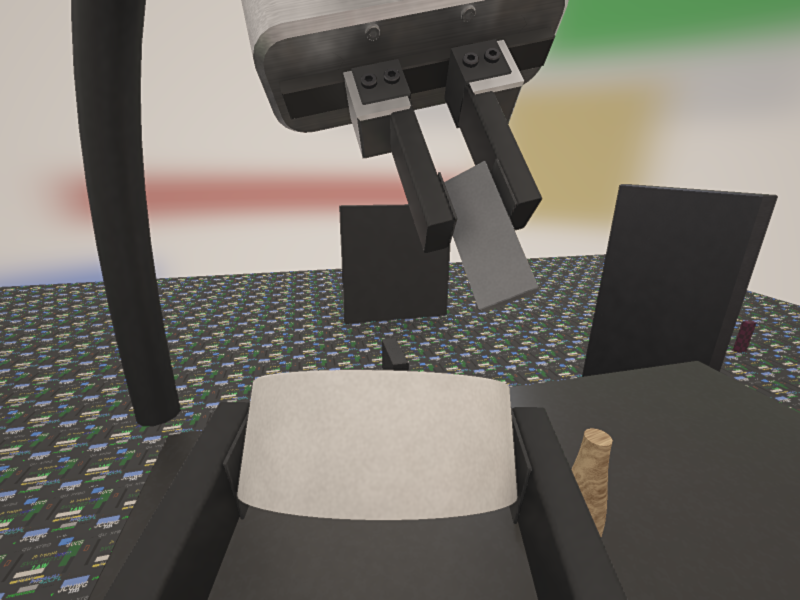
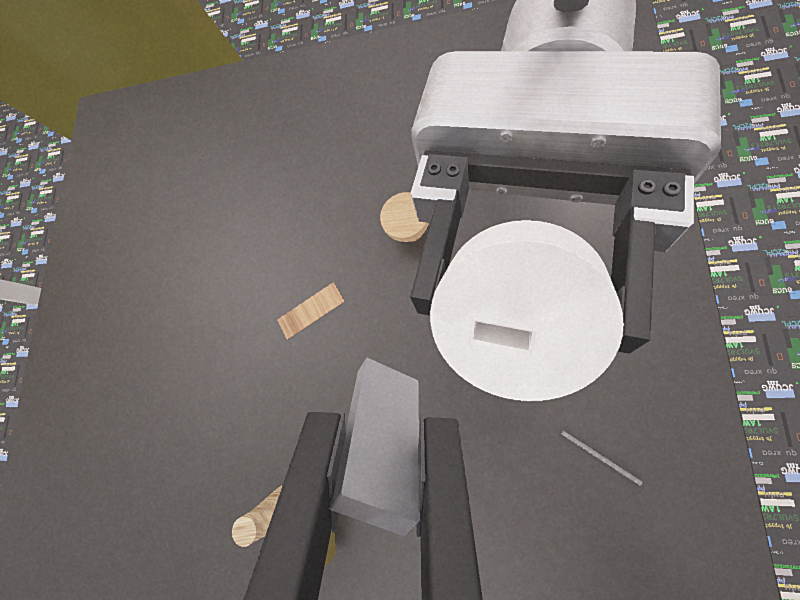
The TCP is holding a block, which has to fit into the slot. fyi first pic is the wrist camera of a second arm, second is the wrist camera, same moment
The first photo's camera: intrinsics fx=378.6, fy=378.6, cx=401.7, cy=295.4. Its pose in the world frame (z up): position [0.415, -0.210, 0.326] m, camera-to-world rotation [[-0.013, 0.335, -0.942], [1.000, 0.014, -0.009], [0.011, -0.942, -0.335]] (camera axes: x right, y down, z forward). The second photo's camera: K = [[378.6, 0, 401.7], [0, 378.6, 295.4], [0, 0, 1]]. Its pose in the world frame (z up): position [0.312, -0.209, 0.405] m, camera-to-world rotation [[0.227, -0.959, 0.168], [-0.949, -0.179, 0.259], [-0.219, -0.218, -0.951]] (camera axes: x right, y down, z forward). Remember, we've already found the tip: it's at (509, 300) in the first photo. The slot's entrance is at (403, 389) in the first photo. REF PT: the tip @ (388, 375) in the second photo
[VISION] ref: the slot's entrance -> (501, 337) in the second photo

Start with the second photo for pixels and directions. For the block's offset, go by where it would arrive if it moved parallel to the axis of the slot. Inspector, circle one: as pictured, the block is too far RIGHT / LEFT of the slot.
Left

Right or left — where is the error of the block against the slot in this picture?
Left

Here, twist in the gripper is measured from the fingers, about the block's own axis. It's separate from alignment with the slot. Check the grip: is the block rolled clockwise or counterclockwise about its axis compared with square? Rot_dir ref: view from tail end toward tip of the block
Clockwise

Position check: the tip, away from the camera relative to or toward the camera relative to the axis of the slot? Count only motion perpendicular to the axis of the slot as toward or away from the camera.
Away

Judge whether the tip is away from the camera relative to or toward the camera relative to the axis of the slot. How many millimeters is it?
Away, 11.5 mm

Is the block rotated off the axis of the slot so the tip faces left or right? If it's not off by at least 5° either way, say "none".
Left

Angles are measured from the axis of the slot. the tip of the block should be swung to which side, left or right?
right

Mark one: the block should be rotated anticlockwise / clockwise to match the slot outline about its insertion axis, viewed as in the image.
anticlockwise

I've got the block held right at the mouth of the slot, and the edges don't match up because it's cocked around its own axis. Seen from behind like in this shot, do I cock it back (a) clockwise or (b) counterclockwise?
b
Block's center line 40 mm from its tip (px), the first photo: (467, 192)
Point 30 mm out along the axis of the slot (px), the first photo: (404, 284)
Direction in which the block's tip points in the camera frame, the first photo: [0.27, 0.91, -0.31]
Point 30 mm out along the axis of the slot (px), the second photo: (491, 392)
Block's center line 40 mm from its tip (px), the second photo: (377, 490)
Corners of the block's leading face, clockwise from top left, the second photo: (366, 356), (418, 379), (408, 393), (358, 370)
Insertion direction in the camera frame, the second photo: [0.31, -0.43, 0.85]
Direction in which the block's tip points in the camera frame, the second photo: [0.03, -0.46, 0.89]
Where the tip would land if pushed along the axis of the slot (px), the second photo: (412, 331)
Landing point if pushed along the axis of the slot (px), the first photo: (517, 392)

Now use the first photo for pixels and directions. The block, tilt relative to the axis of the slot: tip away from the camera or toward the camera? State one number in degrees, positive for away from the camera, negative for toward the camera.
3

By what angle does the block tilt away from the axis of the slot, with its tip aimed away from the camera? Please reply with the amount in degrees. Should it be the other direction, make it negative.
3
